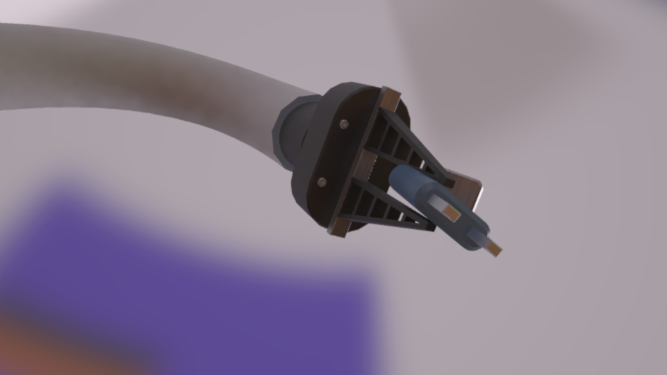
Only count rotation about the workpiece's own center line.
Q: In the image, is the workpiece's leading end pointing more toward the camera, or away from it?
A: Toward
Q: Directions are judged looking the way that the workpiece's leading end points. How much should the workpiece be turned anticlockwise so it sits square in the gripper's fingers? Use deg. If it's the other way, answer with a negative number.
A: -19
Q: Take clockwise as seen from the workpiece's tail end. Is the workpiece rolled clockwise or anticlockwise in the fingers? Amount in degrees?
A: Anticlockwise, 19°
